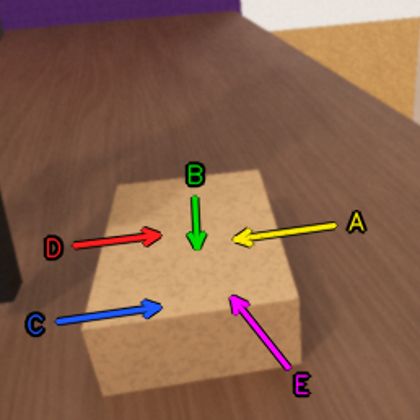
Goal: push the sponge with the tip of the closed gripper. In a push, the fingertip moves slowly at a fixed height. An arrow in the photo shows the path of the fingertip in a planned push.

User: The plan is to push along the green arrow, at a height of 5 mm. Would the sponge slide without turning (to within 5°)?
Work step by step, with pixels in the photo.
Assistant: The push goes from (194, 198) to (197, 247).
In the photo, it goes mostly down.
The center of mass is at (195, 261). Projected to the push's height, it's at (198, 278).
The push's line passes through the center of mass.
Pushing down, through the center of mass, slides it with almost no turn.
Answer: Yes
